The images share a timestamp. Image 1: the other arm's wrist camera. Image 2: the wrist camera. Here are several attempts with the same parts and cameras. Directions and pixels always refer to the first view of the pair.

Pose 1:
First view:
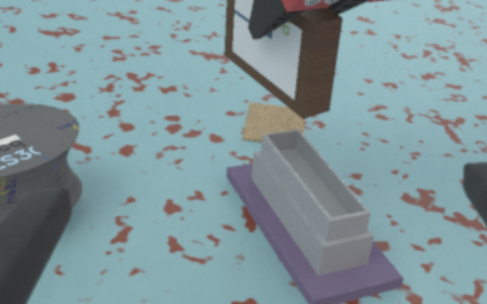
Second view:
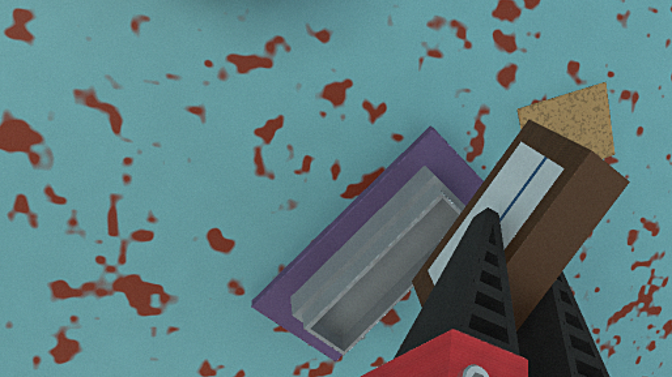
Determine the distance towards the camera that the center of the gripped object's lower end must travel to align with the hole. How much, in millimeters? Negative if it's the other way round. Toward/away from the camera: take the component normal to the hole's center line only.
28.3

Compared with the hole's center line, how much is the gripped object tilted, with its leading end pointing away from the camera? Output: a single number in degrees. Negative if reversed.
3

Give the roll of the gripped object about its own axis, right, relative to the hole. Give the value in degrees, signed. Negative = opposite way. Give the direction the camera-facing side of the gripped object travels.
11

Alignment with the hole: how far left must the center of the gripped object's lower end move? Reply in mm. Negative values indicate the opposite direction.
-19.1

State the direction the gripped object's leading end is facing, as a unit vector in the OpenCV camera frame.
[-0.10, 0.82, 0.56]

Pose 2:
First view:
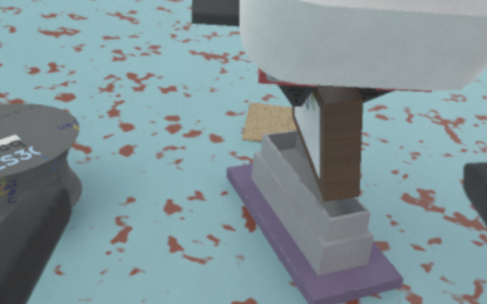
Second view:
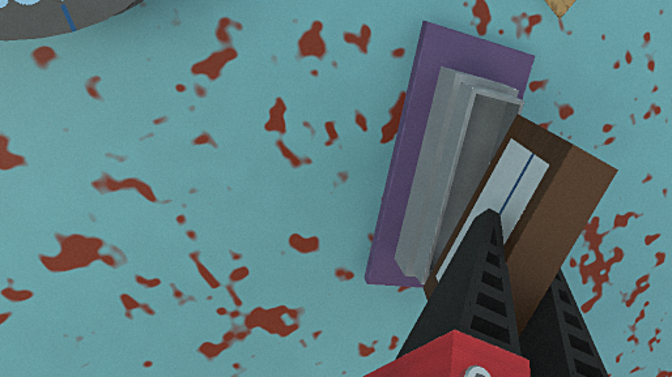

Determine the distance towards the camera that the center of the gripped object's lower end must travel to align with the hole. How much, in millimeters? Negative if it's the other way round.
-0.4

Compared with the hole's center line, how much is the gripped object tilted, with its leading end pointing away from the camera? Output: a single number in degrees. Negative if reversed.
4

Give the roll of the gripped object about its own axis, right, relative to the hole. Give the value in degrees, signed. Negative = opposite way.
-14

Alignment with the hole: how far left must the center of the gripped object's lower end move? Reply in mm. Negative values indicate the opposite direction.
2.8

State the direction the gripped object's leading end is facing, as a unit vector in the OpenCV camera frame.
[0.01, 0.83, 0.56]

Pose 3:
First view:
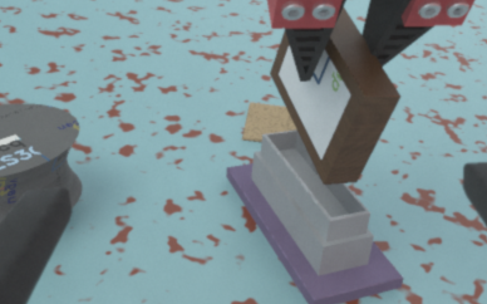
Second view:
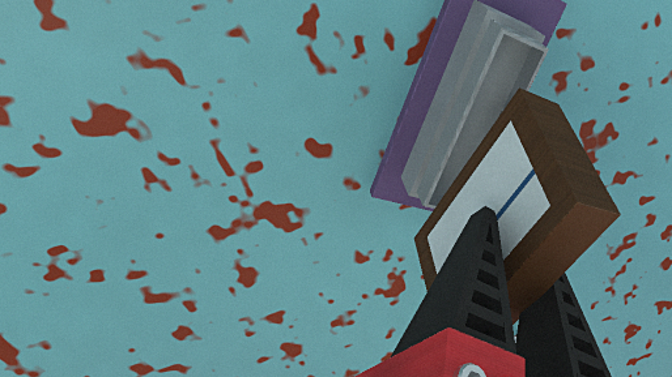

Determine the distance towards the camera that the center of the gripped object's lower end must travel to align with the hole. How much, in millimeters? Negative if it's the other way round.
-7.8

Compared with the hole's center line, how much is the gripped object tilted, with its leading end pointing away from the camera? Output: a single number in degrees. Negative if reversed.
10

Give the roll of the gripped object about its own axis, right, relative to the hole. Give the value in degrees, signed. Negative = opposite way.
-2

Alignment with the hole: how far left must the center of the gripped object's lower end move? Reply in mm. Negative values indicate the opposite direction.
-3.2

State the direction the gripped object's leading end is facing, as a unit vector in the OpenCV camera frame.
[-0.29, 0.70, 0.65]

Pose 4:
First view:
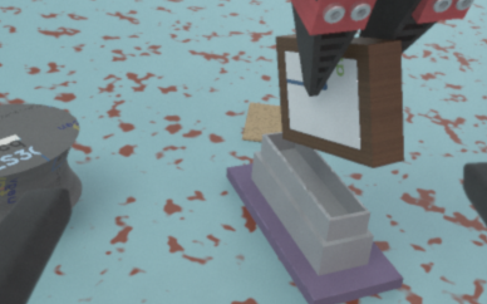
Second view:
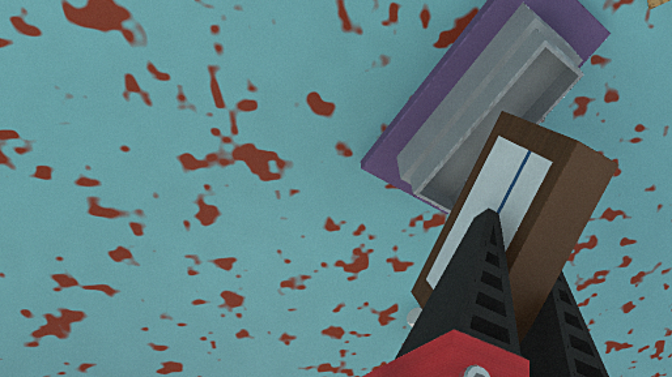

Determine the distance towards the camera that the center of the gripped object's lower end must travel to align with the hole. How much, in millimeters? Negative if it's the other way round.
-13.3

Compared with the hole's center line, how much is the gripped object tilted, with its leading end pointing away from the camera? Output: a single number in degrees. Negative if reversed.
-16

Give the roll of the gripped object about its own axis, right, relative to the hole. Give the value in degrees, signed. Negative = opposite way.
6

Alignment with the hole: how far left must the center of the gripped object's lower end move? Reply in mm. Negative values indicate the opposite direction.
7.8

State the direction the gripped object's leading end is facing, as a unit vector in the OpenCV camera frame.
[0.06, 0.97, 0.24]

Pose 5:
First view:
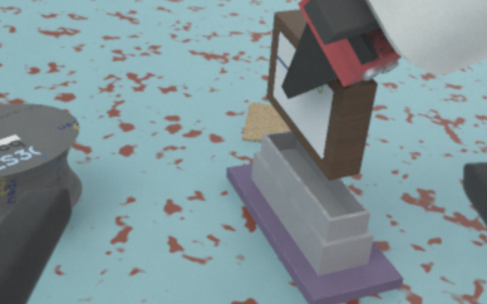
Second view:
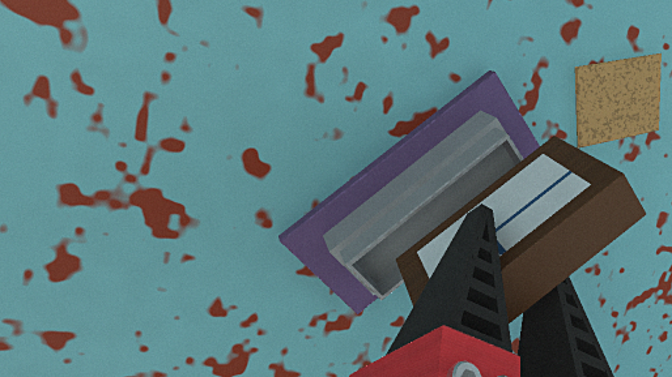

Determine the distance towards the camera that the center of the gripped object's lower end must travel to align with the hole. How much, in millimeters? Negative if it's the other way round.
9.4

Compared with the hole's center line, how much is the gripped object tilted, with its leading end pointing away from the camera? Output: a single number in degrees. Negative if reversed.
5

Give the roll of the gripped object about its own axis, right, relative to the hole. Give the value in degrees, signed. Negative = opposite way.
1

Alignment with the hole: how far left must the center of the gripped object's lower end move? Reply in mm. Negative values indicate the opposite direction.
-3.2

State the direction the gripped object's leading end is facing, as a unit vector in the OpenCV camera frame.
[-0.11, 0.80, 0.59]
